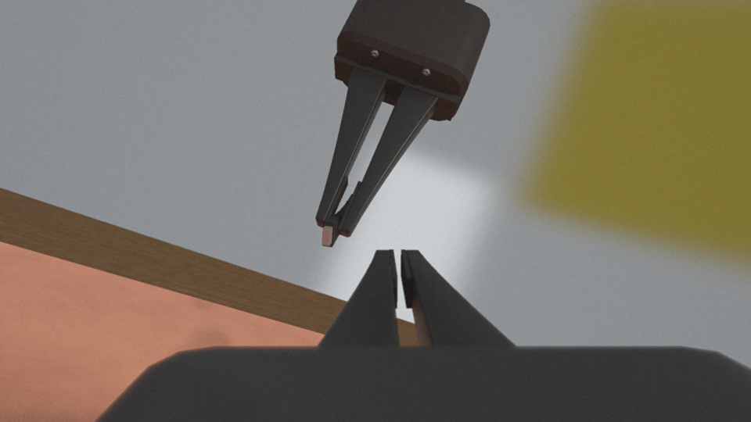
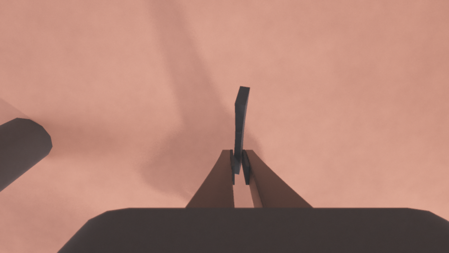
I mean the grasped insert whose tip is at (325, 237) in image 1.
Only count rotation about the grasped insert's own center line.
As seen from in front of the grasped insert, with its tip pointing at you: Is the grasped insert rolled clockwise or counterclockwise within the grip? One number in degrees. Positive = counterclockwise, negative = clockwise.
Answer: 14
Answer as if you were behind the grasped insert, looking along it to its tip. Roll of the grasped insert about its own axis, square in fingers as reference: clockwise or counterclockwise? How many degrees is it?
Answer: 14 deg clockwise
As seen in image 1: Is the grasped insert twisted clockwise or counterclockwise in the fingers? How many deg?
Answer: 14 deg counterclockwise
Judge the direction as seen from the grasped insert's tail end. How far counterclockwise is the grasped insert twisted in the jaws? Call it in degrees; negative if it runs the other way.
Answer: -14
